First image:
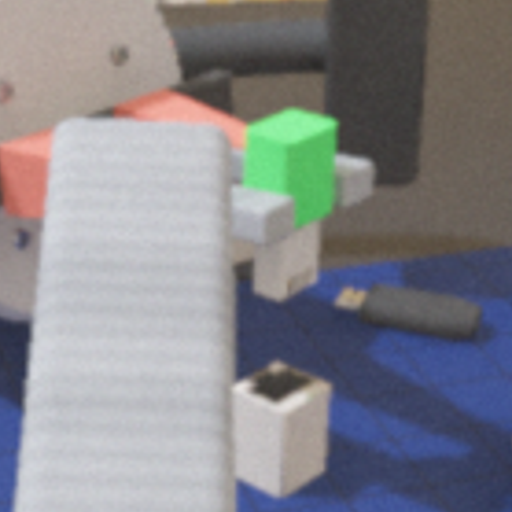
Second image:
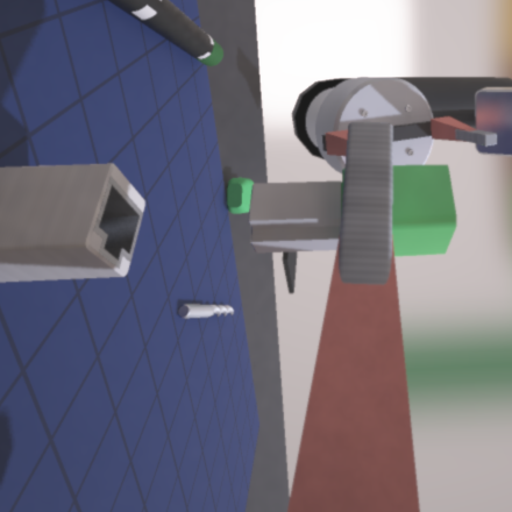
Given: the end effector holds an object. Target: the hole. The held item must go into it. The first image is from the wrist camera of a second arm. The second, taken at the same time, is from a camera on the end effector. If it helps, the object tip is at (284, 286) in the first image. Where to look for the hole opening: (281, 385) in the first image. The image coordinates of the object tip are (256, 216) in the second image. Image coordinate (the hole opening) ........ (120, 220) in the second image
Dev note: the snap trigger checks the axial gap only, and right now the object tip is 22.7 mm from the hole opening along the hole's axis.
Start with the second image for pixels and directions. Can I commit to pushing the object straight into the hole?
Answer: Yes. It's lined up and straight, so slide it straight in.
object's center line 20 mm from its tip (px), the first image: (288, 191)
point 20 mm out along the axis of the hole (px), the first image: (285, 298)
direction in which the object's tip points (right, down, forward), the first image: [0.02, 0.86, 0.51]
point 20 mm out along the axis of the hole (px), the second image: (240, 216)
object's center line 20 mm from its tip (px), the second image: (372, 212)
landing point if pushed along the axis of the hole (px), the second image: (121, 221)
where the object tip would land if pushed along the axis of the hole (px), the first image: (280, 386)
